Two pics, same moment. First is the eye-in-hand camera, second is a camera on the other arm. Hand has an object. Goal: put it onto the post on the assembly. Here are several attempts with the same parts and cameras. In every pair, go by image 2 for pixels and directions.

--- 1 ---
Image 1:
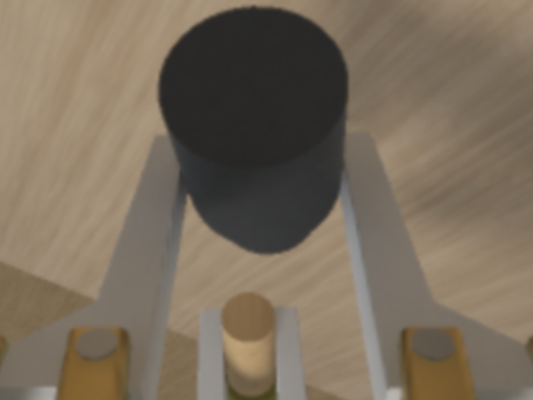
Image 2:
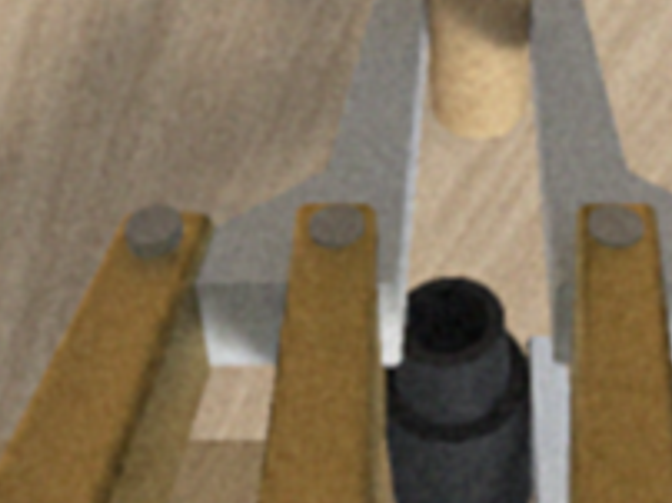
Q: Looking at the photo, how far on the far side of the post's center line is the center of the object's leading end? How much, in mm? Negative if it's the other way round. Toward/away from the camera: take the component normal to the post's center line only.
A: -2.5
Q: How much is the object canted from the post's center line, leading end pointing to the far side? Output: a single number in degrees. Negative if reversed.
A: 11
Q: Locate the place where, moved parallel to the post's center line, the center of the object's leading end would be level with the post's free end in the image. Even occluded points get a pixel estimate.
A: (442, 116)
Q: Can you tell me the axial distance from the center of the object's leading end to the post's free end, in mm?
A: 50.0

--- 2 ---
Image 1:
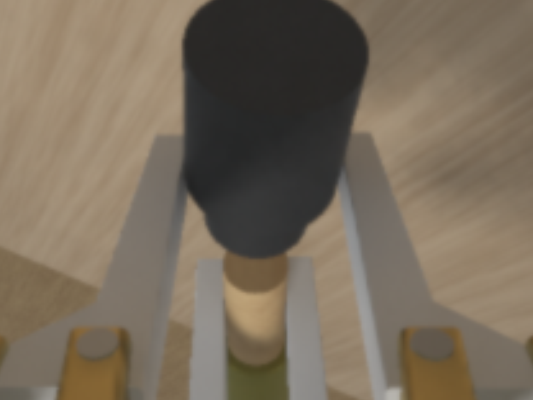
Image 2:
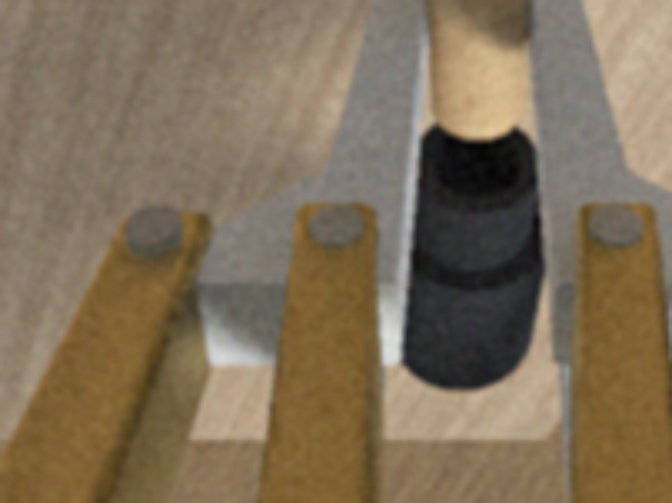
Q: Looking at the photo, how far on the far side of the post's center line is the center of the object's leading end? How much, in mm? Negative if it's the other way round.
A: 1.9
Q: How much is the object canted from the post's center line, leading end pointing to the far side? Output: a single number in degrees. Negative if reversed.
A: 0
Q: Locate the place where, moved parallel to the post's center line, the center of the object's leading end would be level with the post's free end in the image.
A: (477, 91)
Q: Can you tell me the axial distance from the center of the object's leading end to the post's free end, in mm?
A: 14.8

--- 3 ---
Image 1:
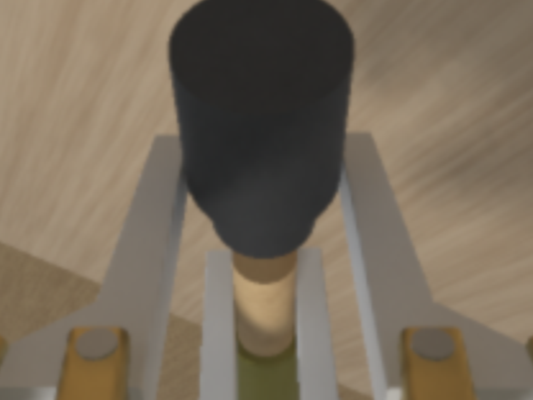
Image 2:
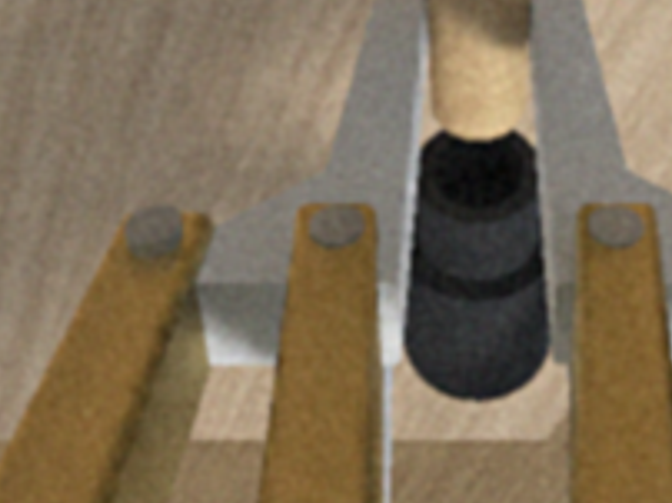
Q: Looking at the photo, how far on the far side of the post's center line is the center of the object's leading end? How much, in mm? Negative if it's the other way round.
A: 0.0
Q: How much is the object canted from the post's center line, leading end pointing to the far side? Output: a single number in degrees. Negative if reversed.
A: 0
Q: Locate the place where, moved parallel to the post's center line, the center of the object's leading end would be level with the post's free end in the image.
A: (478, 102)
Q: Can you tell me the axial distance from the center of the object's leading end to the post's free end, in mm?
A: 14.4

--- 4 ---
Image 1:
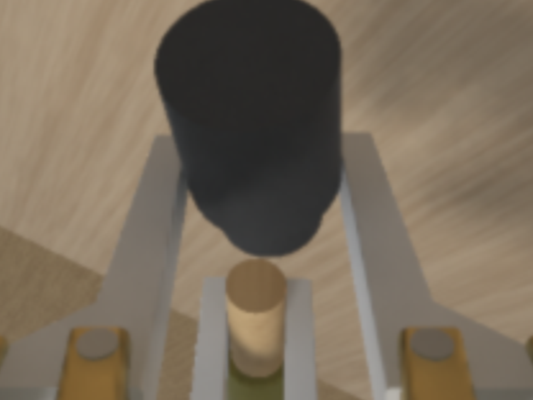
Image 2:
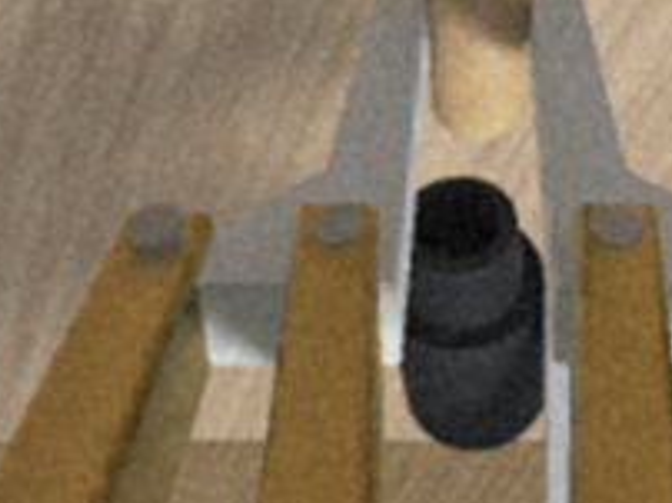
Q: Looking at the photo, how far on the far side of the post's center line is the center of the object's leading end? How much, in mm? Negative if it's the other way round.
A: 0.3
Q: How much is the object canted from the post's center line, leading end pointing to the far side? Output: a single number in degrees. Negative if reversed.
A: 3
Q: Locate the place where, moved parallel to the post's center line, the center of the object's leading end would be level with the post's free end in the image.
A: (454, 100)
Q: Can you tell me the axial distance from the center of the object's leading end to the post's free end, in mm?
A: 27.5

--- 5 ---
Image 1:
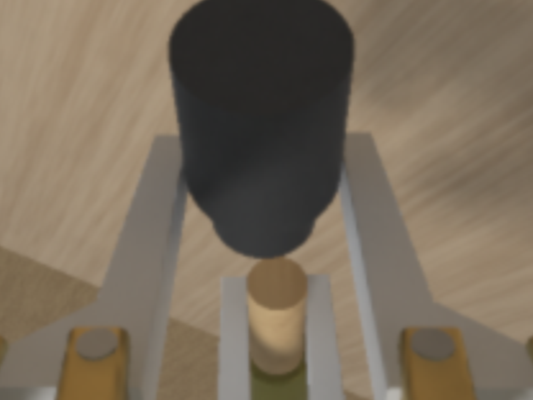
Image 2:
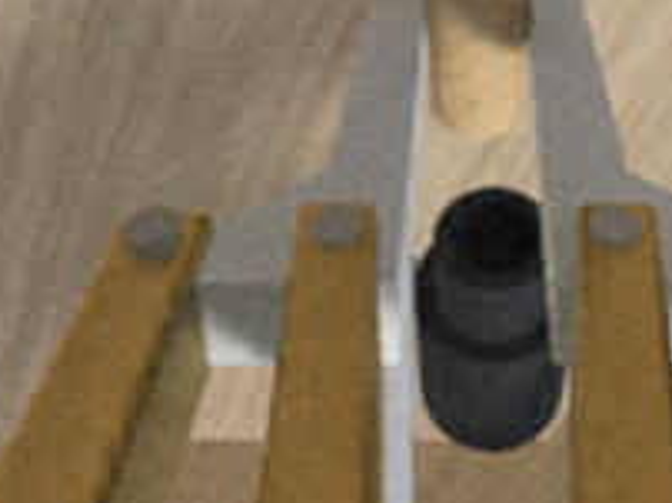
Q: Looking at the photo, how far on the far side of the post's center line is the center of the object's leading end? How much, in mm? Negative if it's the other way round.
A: -1.5
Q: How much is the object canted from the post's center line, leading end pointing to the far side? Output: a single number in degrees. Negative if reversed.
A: 0
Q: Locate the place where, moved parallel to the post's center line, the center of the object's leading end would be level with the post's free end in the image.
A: (497, 110)
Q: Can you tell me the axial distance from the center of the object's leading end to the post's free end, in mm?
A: 28.6

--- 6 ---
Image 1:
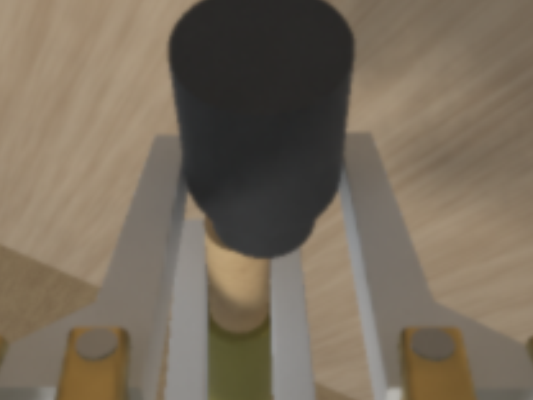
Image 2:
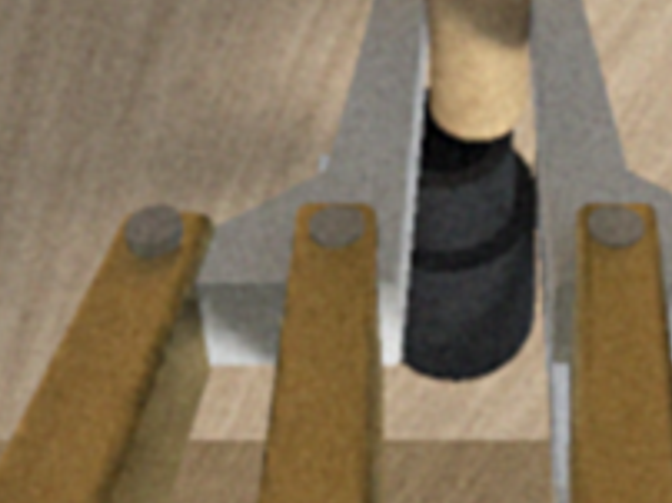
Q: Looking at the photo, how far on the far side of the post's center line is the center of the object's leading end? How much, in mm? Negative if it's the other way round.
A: -1.4
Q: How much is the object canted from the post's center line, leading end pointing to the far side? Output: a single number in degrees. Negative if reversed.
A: 0
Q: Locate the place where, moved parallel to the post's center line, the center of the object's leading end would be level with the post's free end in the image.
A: (444, 110)
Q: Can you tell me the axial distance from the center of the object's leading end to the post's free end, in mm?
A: 4.9
